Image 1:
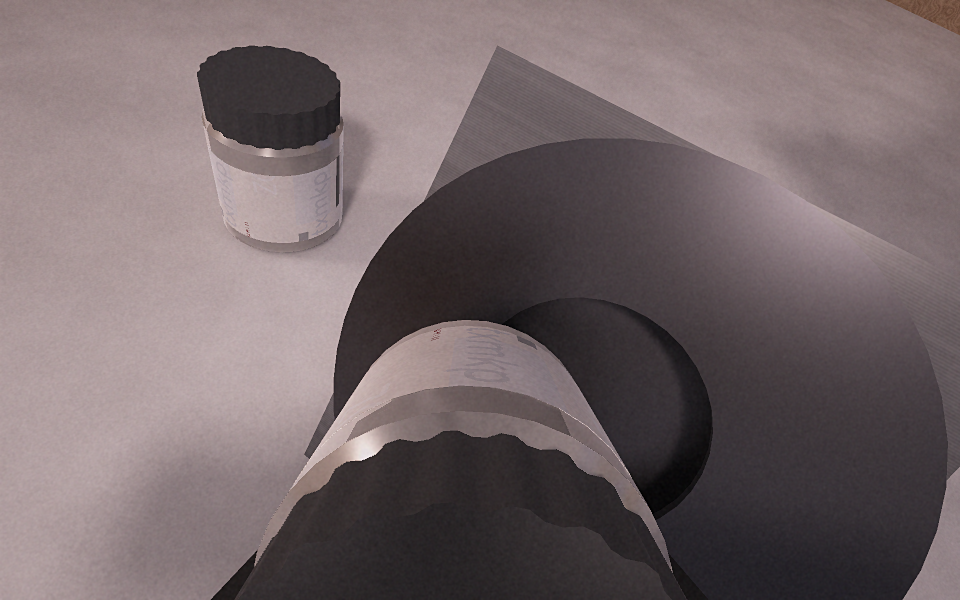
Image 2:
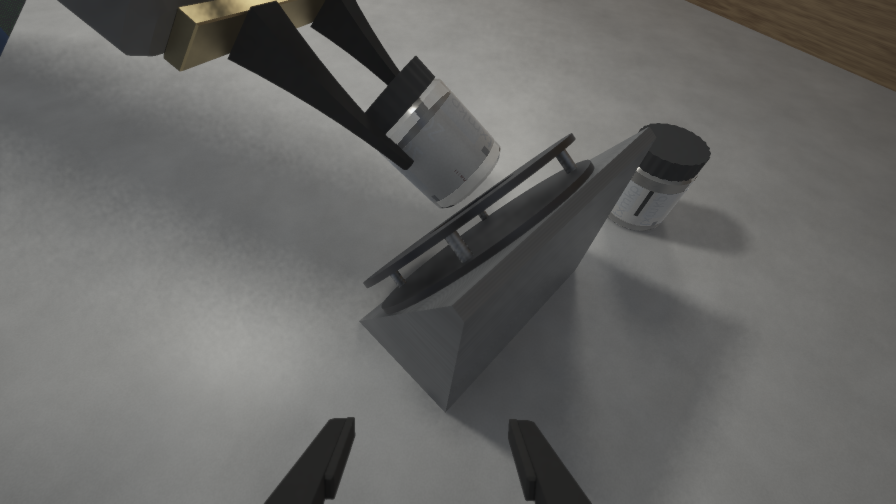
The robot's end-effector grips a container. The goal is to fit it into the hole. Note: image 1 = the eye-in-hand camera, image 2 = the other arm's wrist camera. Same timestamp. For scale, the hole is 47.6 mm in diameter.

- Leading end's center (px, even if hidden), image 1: [468, 432]
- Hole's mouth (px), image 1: [579, 418]
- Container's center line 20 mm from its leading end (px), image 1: [466, 489]
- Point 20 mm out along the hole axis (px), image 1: [559, 463]
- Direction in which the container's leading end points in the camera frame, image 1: [-0.02, -0.17, 0.99]
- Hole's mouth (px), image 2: [470, 204]
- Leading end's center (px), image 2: [469, 178]
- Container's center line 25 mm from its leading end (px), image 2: [435, 143]
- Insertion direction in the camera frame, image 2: [0.58, 0.81, 0.08]
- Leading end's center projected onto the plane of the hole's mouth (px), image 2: [481, 195]
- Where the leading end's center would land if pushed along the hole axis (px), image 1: [486, 412]

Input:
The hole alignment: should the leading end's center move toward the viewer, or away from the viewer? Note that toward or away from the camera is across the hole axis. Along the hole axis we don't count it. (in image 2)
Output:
Toward

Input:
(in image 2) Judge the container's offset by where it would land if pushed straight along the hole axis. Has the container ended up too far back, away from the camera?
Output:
Yes

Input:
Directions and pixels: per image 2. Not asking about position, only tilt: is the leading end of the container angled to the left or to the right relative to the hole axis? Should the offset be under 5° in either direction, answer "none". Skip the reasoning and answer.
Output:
Right

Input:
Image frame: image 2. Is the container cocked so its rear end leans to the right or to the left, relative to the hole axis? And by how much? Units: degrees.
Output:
9° left

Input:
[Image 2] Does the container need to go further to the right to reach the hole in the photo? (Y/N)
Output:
N

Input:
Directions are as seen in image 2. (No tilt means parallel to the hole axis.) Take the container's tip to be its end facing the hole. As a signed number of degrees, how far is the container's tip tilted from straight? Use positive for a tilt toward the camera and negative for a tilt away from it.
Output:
-18°
